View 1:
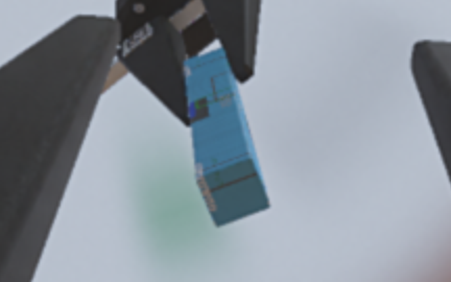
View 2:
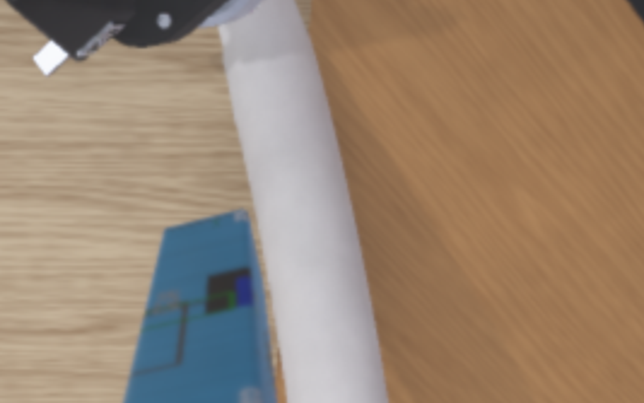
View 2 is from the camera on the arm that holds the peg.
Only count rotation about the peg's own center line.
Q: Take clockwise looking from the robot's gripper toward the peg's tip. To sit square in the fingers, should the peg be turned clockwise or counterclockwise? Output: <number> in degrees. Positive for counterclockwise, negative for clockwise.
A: -18.3
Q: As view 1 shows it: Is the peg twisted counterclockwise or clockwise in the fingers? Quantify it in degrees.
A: 18.3 degrees clockwise
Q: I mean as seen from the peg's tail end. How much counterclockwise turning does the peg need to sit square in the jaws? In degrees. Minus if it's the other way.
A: -18.3
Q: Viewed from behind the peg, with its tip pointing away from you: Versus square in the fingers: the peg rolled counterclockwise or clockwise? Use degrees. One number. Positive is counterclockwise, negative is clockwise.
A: 18.3
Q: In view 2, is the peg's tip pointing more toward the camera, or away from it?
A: Away
